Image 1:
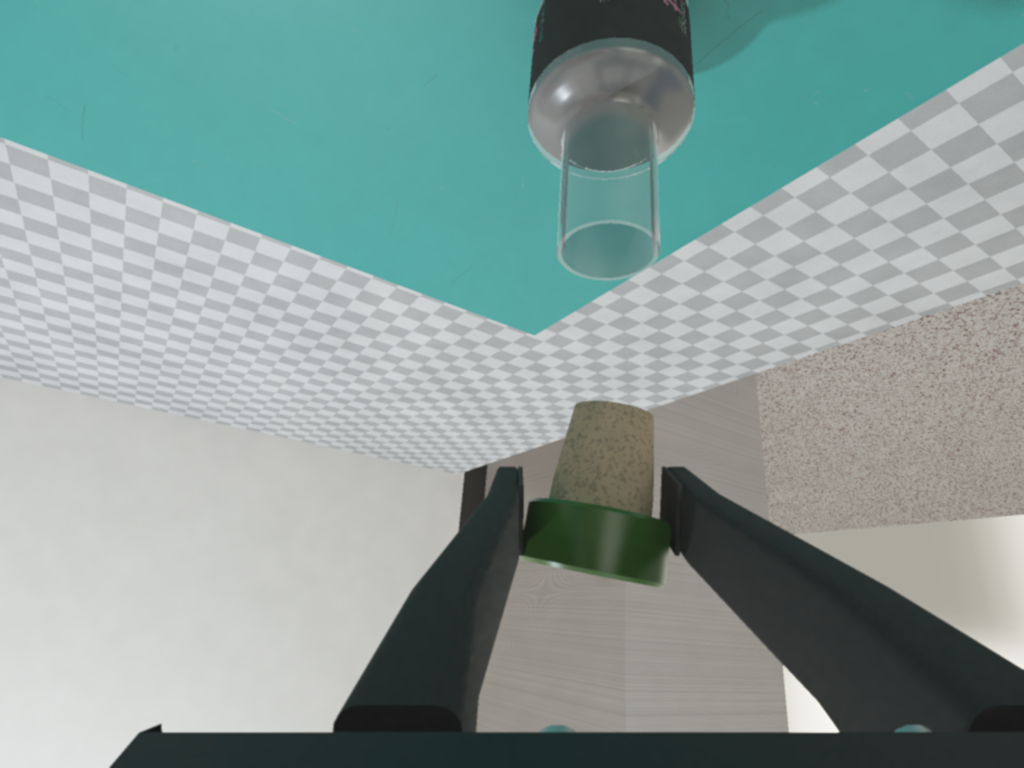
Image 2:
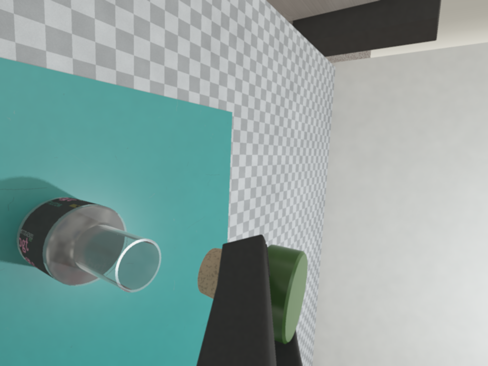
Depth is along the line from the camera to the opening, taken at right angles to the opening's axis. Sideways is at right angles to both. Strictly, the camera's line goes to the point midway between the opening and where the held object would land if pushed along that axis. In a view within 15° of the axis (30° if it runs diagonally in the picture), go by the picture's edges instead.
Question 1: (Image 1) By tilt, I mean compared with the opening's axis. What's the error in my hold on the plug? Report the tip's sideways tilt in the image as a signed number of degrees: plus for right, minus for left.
8°

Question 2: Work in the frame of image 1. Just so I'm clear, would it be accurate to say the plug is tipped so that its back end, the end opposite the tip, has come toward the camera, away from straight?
No

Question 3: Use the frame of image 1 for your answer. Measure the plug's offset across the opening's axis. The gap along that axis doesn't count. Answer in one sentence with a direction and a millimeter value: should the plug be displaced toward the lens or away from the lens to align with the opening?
It should be displaced 9.4 mm toward the lens.

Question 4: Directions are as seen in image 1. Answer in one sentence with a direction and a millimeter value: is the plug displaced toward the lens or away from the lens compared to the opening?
It is displaced 9.4 mm away from the lens.

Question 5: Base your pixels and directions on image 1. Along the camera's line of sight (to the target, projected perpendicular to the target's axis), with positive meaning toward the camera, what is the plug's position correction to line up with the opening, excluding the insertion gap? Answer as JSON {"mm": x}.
{"mm": 9.4}

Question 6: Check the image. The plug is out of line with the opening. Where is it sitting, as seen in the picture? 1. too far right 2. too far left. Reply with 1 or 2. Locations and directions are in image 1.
1

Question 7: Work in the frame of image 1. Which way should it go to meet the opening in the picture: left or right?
Left

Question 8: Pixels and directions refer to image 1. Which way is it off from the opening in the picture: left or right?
Right
